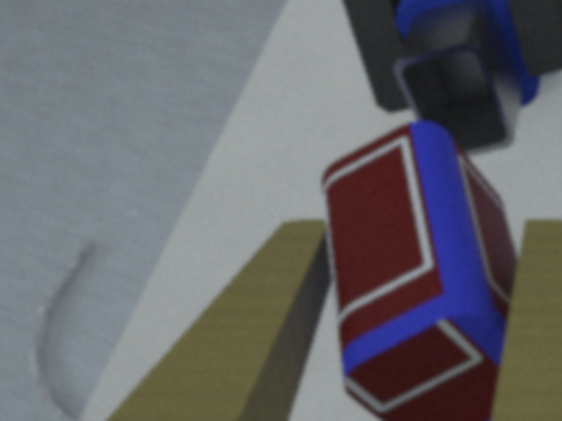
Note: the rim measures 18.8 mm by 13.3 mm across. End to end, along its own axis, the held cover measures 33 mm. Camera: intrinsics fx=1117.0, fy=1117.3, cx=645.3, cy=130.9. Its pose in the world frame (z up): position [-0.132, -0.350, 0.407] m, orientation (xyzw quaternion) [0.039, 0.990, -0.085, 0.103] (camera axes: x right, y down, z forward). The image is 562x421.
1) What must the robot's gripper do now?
Swing the held cover's tail end 18° to the left and 4° toward the viewer, pivoting on its leading end. Turn it 9° clockwise, as seen from its tail end. Shift the held cover 2.0 mm to the right and 4.0 mm toward the viewer. Then guide it straight on.
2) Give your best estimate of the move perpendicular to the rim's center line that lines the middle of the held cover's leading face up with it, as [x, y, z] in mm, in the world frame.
[-3.7, -2.2, 1.4]
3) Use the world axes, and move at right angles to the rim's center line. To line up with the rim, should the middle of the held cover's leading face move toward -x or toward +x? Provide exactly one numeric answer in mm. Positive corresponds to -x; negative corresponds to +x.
3.7
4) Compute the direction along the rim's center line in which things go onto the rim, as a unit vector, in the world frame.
[0.12, -0.67, -0.73]
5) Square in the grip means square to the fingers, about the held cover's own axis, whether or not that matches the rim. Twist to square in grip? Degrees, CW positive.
+23°
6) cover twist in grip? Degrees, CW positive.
-23°
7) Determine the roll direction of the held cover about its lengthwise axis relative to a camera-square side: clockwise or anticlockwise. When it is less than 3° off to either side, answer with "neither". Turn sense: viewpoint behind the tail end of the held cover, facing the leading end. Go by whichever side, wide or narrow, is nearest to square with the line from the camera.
Anticlockwise
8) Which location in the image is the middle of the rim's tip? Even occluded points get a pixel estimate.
(455, 104)
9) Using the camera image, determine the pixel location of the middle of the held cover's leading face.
(415, 193)
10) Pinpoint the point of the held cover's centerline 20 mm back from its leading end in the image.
(437, 303)
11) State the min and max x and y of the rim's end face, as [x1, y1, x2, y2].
[389, 39, 518, 165]
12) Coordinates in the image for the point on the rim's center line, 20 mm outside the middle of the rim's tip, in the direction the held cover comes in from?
(434, 180)
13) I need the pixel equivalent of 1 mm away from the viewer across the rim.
5.7
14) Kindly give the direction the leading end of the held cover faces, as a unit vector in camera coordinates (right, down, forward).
[-0.28, -0.64, 0.71]
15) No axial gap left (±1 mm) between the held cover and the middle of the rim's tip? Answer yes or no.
No
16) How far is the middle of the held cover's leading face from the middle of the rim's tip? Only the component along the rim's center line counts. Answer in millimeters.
18.6 mm
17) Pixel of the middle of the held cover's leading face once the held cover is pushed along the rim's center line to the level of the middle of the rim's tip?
(436, 122)
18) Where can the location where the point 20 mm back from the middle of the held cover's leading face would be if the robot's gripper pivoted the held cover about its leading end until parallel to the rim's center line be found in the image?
(388, 288)
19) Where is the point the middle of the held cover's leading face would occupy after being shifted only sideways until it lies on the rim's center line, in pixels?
(436, 174)
